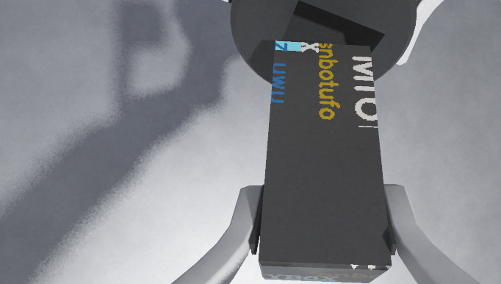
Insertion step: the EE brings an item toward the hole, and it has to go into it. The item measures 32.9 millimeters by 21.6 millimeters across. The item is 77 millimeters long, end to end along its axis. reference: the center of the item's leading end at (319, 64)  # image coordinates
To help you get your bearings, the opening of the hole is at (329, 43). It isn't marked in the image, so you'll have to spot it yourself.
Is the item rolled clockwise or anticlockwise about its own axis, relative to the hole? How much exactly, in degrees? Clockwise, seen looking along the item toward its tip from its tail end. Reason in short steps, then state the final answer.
Across its tip, its midline runs from (278, 62) to (360, 66)
Matched to the hole, that would run from (280, 52) to (355, 76)
So it's rolled about 19° anticlockwise
Answer: anticlockwise, 19°

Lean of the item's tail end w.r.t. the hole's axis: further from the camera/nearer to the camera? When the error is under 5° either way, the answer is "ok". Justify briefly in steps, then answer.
If it were straight, the item would be seen about 43° from end-on
It's seen about 45° from end-on
Its tail end leans 45 - 43 = 2° further from the camera, so its tip points nearer to the camera
Answer: ok

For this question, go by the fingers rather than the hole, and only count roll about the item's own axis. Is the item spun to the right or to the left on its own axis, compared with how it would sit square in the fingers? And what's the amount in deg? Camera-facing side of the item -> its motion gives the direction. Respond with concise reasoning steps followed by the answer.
Across its tip, its midline runs from (278, 62) to (360, 66)
Square in the fingers, that would run from (278, 66) to (361, 63)
So it's rolled about 7° to the right
Answer: right, 7°

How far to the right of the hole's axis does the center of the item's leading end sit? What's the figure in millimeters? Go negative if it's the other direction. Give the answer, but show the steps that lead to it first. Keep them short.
Tip at (319, 64), hole at (329, 43)
Gap along the axis ≈ 11.7 mm
Pushed straight in, it lands at (319, 43)
Its miss has a component of 9.4 px to the left
Scale that way ≈ 2.55 px/mm
Offset = 9.4 / 2.55 = 3.7 mm
Answer: -3.7
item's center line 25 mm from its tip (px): (319, 118)
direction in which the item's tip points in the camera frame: [0.03, -0.89, 0.45]
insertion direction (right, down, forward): [0.04, -0.88, 0.47]
